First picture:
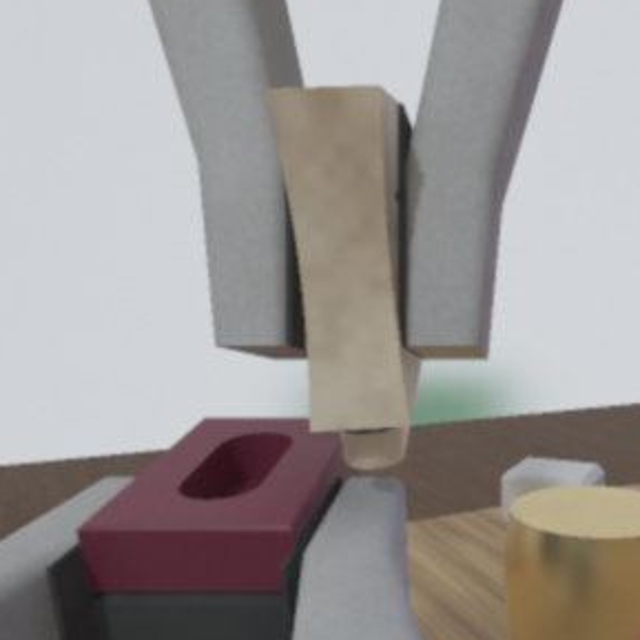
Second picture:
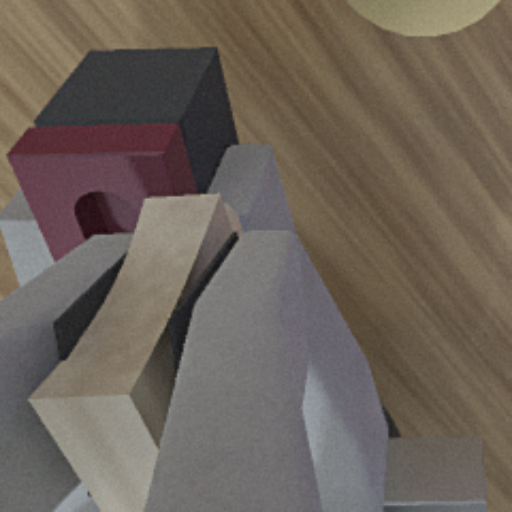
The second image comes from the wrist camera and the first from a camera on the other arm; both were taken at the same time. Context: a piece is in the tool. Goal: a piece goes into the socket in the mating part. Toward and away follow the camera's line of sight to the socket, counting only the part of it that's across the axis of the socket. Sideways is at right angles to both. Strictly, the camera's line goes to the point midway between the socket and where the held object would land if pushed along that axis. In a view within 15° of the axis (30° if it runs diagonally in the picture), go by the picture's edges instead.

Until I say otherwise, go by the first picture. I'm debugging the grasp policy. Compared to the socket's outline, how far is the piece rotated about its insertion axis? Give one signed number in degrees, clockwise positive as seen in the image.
-4°

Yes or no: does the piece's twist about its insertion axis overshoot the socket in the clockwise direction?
No

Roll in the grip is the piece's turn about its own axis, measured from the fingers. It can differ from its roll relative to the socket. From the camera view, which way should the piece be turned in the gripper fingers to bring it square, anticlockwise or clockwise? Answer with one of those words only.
clockwise

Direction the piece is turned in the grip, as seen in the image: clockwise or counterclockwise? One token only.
counterclockwise

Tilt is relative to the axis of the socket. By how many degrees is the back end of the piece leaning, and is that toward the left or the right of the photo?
2°, toward the left.

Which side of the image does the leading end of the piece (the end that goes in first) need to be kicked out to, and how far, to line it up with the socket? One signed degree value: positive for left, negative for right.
2°

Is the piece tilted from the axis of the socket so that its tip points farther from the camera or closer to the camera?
closer

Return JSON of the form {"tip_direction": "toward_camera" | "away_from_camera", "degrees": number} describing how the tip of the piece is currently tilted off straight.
{"tip_direction": "toward_camera", "degrees": 2}
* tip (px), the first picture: (380, 441)
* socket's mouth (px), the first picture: (239, 462)
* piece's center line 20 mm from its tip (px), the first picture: (364, 290)
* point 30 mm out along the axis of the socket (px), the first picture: (208, 229)
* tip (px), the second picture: (226, 248)
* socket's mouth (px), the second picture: (119, 247)
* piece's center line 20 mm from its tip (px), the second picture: (188, 342)
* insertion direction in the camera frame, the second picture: [-0.01, -0.61, 0.80]
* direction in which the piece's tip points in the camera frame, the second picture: [0.03, -0.59, 0.81]
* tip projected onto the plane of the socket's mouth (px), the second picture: (229, 238)
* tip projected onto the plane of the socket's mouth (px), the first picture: (381, 458)

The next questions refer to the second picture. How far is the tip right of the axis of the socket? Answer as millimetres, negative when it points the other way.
15.4

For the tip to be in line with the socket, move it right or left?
left
